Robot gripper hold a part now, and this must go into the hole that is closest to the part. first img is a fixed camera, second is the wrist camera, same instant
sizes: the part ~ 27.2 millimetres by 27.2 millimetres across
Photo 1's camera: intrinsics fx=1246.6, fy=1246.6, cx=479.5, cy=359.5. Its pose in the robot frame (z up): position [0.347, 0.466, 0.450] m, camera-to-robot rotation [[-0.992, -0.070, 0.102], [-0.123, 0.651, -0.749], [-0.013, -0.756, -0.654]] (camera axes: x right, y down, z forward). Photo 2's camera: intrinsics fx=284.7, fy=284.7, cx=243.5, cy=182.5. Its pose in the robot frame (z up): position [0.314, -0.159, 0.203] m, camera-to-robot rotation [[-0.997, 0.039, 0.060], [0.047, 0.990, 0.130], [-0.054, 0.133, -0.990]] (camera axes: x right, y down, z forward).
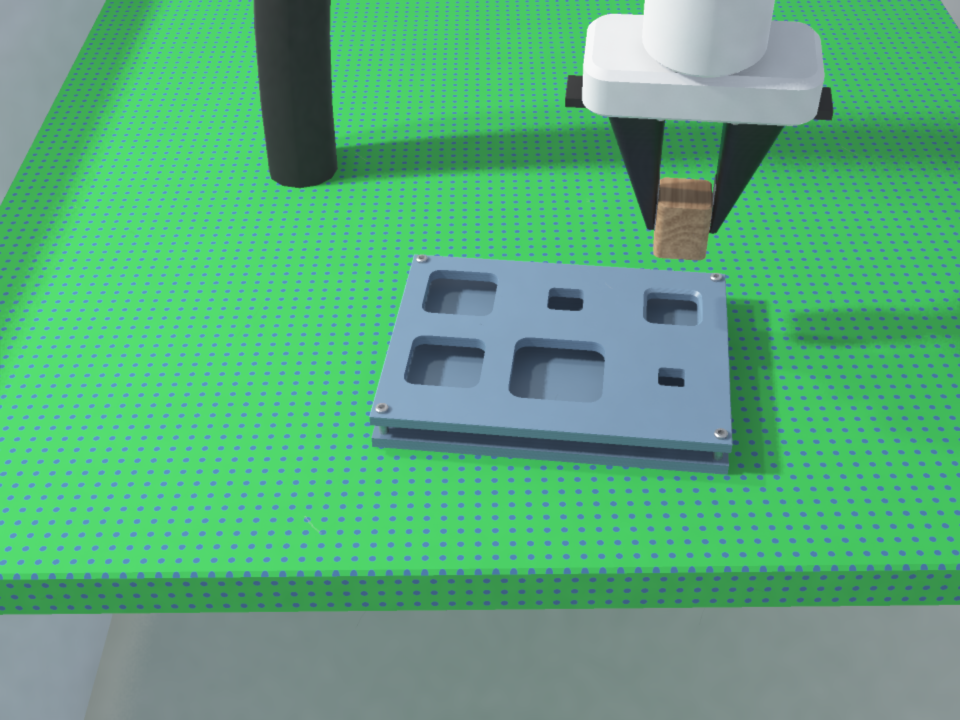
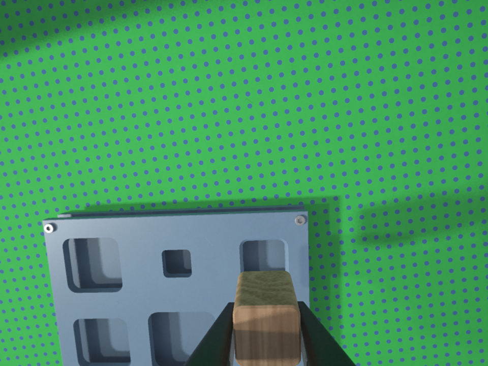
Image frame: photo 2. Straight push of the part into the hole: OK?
Yes. It's lined up and straight, so guide it straight in.
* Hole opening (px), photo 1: (672, 306)
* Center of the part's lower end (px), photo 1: (679, 245)
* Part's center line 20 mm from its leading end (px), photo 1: (683, 213)
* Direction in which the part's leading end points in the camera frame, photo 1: [0.01, 0.76, 0.65]
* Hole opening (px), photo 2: (264, 261)
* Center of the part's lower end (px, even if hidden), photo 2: (265, 295)
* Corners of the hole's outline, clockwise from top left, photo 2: (241, 241), (284, 240), (286, 281), (243, 282)
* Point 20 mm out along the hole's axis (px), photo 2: (264, 275)
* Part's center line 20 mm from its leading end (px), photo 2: (266, 318)
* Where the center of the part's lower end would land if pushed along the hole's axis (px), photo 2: (263, 262)
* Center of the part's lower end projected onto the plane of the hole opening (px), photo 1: (672, 306)
